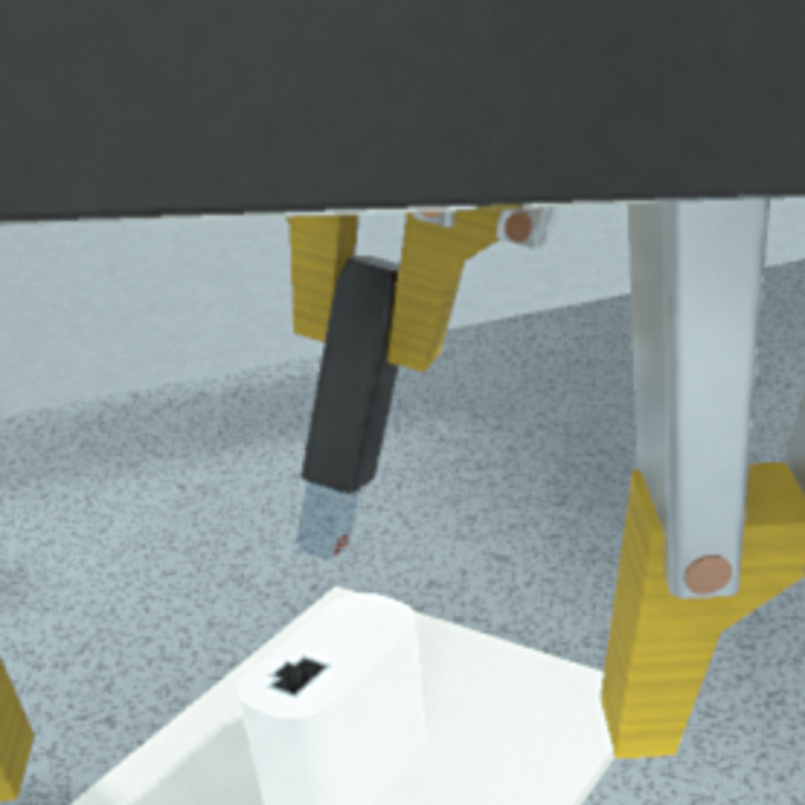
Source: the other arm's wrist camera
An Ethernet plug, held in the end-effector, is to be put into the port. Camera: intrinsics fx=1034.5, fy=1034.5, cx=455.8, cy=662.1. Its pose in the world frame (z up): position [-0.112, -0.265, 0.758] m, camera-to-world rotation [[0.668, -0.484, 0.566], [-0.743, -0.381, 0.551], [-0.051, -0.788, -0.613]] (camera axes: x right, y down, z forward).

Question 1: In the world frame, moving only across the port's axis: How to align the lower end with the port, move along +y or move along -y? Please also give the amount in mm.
7.6 mm +y
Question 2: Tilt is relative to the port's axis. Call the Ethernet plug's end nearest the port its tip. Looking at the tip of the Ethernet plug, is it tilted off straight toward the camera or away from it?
Toward
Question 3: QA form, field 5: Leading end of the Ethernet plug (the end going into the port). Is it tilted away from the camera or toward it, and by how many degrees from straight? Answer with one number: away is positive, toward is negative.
-8.0°
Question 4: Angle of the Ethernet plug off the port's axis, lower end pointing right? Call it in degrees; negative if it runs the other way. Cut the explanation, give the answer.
-18.4
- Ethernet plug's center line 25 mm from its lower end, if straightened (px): [307, 435]
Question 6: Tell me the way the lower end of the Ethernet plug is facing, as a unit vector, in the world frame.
[-0.33, 0.08, -0.94]
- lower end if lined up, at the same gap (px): [276, 550]
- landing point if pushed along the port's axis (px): [343, 675]
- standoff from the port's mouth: 33.1 mm
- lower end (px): [324, 548]
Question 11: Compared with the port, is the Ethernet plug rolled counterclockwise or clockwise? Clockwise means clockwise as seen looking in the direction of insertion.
counterclockwise
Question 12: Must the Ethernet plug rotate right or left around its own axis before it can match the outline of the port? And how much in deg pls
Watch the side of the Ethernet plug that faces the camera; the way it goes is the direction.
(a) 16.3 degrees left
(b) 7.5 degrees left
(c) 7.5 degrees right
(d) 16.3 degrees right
a
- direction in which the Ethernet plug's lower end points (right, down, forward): [-0.23, 0.87, 0.43]
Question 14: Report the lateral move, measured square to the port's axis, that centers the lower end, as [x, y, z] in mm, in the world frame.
[-6.5, 7.6, 0.0]
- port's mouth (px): [299, 676]
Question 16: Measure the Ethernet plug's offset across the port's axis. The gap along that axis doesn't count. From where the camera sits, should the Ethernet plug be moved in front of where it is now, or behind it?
behind
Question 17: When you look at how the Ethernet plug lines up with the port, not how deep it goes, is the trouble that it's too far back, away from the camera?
No
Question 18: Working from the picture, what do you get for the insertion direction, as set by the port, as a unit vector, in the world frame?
[0.00, 0.00, -1.00]
